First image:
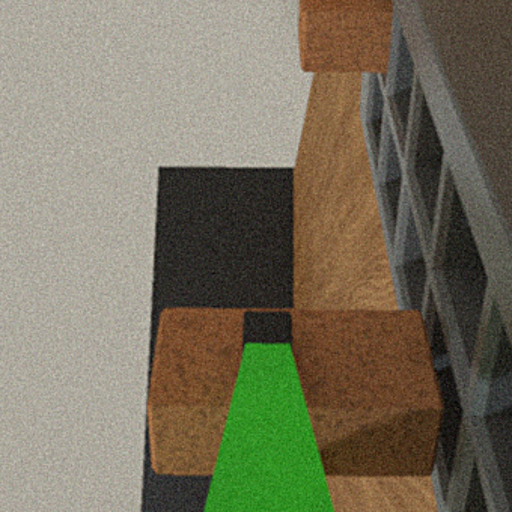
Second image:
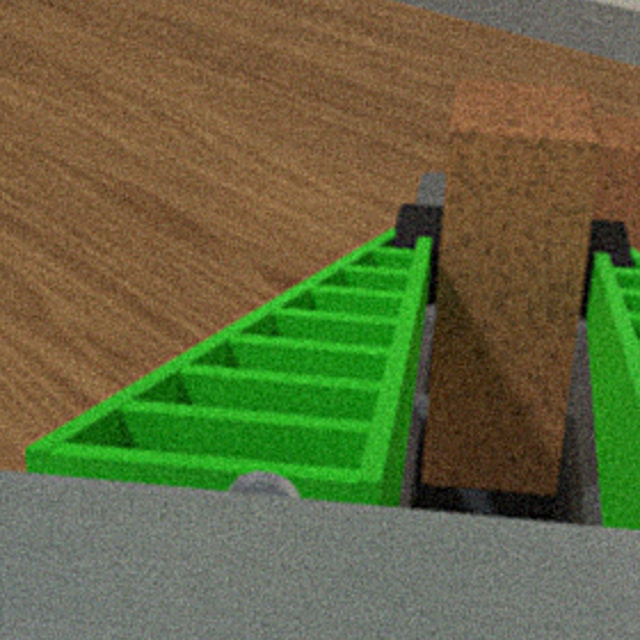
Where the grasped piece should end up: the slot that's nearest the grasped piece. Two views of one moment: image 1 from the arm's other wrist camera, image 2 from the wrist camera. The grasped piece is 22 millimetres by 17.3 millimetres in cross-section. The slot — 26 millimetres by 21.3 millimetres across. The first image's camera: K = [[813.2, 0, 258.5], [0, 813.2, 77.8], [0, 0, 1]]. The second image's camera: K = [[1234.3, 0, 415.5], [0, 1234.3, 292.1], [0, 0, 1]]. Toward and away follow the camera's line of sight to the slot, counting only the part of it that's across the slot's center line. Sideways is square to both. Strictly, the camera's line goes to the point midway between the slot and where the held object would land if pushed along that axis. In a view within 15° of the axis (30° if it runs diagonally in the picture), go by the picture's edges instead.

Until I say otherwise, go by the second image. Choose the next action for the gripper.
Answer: It's lined up and straight, so guide it straight in.
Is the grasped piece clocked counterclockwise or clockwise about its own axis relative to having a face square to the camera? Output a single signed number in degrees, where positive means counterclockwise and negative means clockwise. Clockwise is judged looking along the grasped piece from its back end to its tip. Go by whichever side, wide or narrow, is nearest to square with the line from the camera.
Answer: 2.1
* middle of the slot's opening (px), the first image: (437, 389)
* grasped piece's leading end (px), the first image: (428, 390)
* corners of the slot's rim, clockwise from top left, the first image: (430, 293), (459, 410), (444, 494), (419, 373)
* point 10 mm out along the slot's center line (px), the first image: (381, 389)
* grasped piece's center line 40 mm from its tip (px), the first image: (206, 388)
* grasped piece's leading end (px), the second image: (489, 450)
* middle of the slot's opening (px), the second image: (492, 460)
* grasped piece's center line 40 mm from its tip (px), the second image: (518, 173)
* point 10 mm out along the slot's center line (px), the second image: (499, 396)
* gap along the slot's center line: 1.4 mm
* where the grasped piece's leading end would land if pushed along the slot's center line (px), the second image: (488, 459)
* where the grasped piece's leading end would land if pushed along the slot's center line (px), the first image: (436, 390)
